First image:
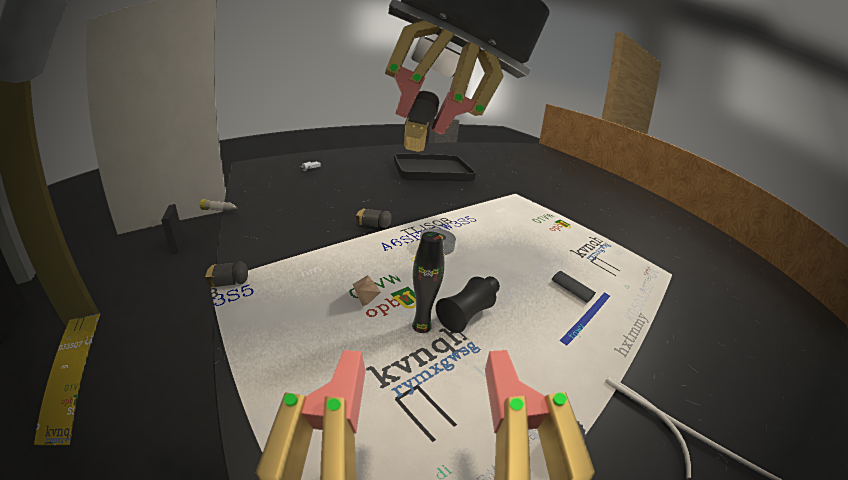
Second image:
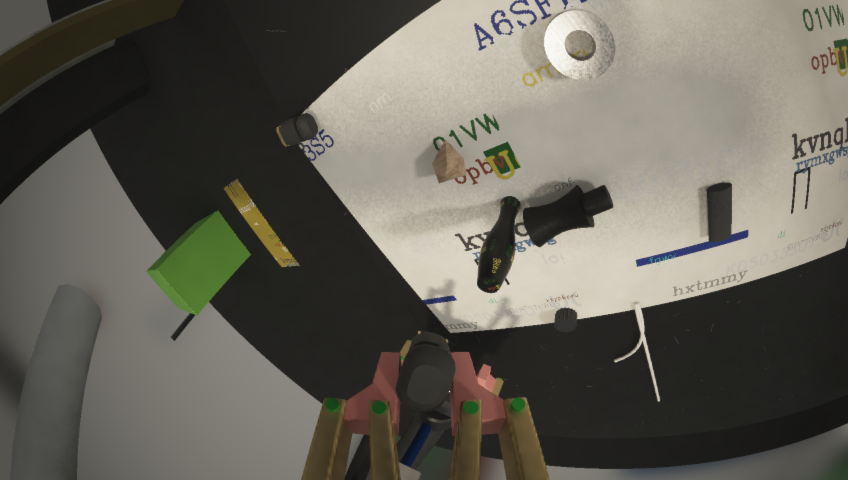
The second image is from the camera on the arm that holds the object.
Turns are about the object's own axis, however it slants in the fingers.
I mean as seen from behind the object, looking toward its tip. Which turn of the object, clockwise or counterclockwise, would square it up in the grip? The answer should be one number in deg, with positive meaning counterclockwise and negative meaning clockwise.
17
